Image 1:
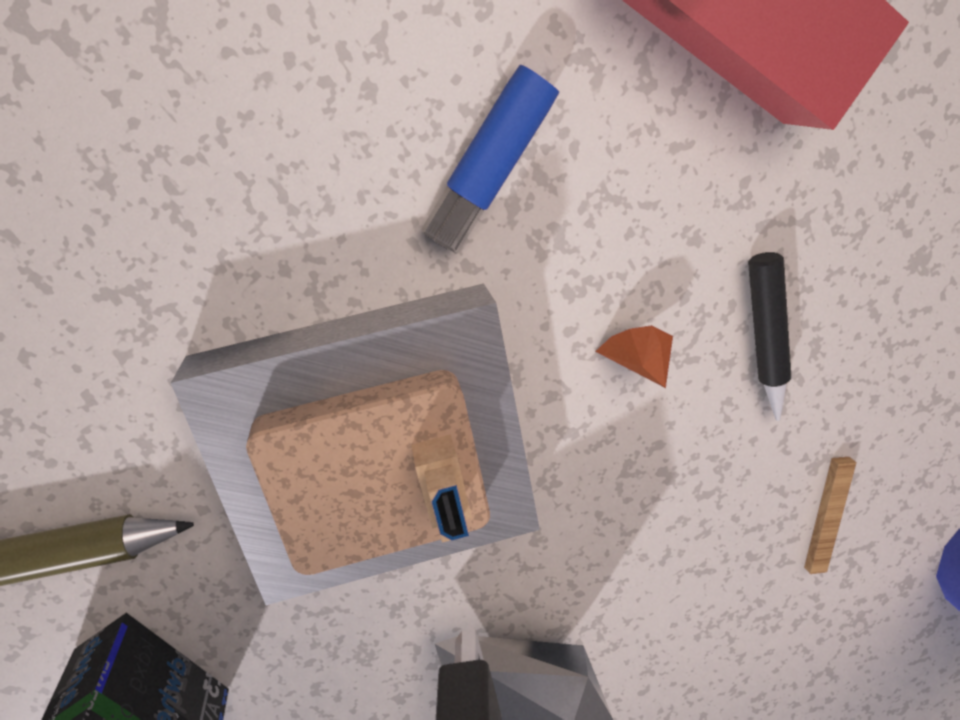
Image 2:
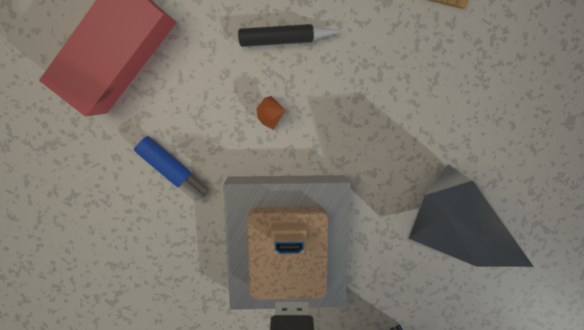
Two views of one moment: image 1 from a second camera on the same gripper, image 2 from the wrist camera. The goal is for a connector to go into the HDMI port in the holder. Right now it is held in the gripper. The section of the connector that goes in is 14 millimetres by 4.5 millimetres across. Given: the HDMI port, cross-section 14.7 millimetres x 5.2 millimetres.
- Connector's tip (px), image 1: (471, 655)
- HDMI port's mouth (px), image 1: (449, 514)
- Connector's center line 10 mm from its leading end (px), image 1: (470, 697)
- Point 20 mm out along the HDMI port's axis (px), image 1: (461, 564)
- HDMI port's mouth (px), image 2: (289, 247)
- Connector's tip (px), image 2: (291, 305)
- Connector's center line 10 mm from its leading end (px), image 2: (291, 325)
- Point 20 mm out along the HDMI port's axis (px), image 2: (290, 266)
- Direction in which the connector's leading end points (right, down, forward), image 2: [0.00, -0.39, 0.92]
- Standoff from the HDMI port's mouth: 47.1 mm
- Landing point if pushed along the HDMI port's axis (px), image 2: (289, 251)
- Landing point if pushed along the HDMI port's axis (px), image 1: (441, 516)
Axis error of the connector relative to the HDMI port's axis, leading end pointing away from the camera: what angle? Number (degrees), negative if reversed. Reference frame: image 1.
2
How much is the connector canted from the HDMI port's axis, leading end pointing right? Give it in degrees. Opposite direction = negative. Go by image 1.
10
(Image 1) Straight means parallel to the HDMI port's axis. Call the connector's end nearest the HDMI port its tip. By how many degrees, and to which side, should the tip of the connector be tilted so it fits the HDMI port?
10° to the left
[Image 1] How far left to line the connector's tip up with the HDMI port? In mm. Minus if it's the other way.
-2.2
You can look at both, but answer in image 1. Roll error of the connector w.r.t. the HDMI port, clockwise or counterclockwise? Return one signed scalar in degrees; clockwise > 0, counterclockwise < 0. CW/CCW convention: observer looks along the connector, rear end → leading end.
0
